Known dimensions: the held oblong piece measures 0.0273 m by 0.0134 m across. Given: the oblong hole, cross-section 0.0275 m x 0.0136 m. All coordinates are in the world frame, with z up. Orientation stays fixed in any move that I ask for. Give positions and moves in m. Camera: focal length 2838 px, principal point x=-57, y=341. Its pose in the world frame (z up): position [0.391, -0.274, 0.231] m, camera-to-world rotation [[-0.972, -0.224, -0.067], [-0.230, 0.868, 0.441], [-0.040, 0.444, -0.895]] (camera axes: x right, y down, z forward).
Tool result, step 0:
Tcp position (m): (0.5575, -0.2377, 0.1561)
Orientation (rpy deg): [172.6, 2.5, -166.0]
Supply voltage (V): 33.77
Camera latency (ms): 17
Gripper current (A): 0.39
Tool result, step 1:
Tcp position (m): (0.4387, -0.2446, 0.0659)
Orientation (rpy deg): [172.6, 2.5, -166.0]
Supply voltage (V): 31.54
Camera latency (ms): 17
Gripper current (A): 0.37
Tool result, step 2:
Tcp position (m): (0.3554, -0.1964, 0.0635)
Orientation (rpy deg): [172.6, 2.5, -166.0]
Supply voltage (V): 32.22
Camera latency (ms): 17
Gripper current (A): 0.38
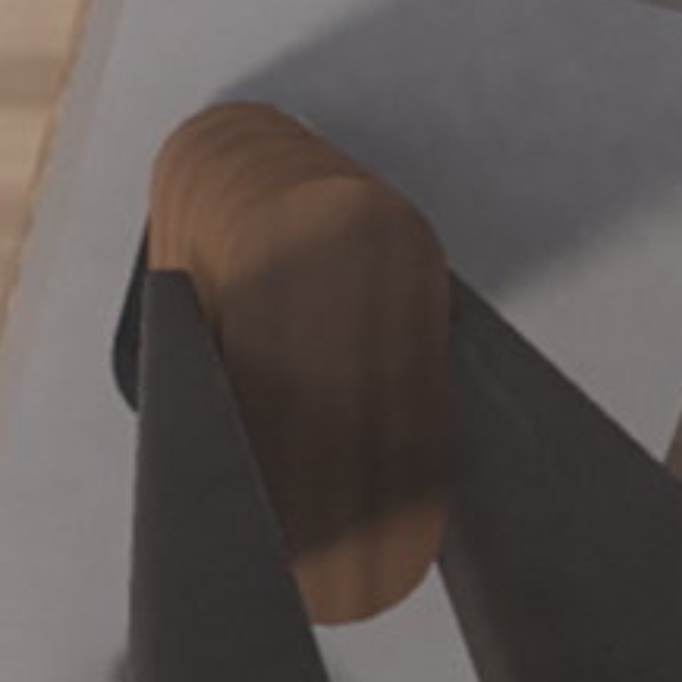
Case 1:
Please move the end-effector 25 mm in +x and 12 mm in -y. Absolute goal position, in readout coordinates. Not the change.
(0.3804, -0.2084, 0.0635)

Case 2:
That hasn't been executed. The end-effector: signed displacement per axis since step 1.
(-0.0833, 0.0482, -0.0024)
